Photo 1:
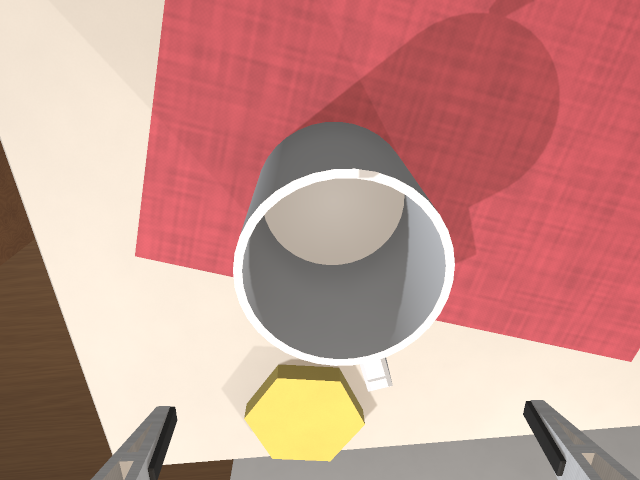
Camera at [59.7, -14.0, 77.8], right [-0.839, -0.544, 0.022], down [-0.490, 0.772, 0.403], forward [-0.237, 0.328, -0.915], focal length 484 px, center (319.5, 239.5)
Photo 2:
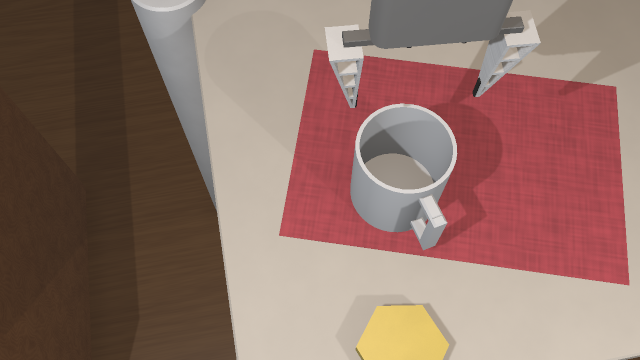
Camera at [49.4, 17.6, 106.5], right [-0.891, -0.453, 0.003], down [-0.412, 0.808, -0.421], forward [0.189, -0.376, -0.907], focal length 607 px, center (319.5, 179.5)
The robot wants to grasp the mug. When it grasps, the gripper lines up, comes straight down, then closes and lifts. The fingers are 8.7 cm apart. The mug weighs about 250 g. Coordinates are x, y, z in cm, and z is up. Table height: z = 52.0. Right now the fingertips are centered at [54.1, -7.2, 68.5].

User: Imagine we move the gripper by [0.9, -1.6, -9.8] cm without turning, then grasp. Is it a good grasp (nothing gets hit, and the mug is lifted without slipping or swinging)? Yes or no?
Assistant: Yes
